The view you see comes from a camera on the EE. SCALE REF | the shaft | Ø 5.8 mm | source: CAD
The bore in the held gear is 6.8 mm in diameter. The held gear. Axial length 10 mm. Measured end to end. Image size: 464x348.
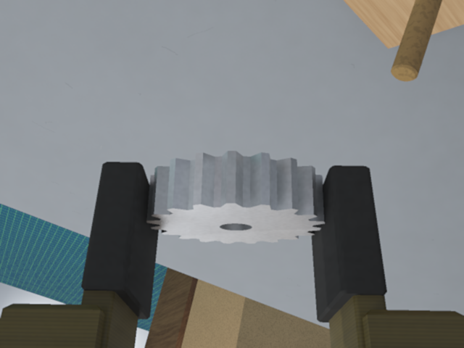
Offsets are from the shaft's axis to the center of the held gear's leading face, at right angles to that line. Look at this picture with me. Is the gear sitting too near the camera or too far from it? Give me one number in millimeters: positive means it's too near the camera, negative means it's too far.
-4.2 mm
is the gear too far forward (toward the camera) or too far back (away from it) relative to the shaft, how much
too far back, 4.2 mm
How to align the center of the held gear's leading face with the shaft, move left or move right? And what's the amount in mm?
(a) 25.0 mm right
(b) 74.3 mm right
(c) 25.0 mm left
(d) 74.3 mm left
a
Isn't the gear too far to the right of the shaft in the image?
No
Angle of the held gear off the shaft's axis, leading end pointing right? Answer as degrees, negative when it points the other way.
-22
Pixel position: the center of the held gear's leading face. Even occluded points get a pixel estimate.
(236, 183)
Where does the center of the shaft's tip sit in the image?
(403, 74)
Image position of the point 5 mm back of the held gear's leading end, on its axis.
(236, 205)
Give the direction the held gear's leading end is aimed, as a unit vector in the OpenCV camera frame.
[0.02, -0.94, 0.33]
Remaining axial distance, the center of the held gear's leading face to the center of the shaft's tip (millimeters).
36.2 mm
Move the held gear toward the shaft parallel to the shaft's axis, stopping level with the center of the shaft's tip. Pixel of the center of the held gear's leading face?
(295, 49)
